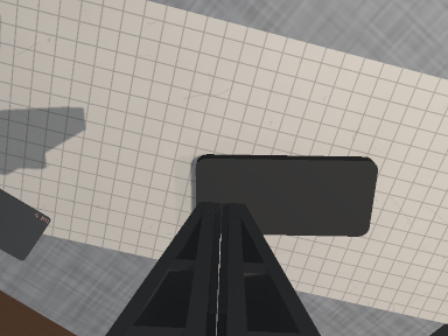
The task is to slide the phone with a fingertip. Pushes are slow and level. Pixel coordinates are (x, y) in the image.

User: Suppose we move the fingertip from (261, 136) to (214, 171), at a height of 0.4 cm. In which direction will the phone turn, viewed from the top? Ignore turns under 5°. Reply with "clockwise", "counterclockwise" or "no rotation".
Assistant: counterclockwise
